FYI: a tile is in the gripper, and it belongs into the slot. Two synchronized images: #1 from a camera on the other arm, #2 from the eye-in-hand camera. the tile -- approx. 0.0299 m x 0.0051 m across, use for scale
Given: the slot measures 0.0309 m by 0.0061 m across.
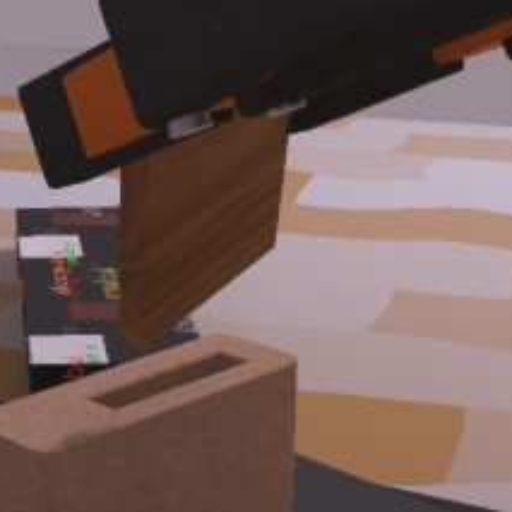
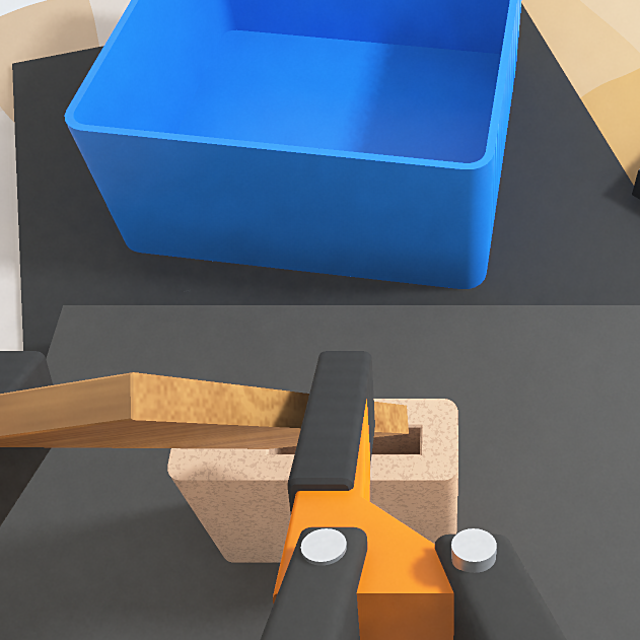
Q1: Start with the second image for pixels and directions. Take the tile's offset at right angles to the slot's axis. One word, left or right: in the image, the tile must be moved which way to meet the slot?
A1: right
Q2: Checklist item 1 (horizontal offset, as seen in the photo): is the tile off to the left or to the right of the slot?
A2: Left
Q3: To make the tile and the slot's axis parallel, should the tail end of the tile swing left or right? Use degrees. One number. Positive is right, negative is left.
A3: 29
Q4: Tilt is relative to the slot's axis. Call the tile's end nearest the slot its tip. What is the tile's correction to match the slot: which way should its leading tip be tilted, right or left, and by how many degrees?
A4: Left, 29 degrees
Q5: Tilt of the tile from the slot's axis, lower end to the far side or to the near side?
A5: Far side
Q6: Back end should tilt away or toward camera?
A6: away
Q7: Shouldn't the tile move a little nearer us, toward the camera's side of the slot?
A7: No
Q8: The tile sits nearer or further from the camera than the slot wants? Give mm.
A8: Nearer, 5.4 mm.
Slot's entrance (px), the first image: [169, 378]
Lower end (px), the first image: [198, 289]
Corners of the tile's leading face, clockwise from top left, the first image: [118, 333], [250, 230], [274, 247], [142, 352]
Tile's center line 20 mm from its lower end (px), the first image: [204, 205]
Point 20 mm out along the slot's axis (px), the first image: [170, 260]
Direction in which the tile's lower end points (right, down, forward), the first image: [0.08, 0.68, 0.73]
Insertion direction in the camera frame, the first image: [0.03, 0.97, 0.24]
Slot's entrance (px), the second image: [344, 439]
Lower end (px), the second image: [335, 427]
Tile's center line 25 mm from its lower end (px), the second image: [255, 423]
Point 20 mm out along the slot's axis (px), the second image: [334, 392]
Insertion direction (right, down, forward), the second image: [0.00, 0.57, 0.82]
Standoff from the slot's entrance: 16.4 mm
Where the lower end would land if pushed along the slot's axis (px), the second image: [344, 464]
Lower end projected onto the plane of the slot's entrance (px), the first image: [196, 387]
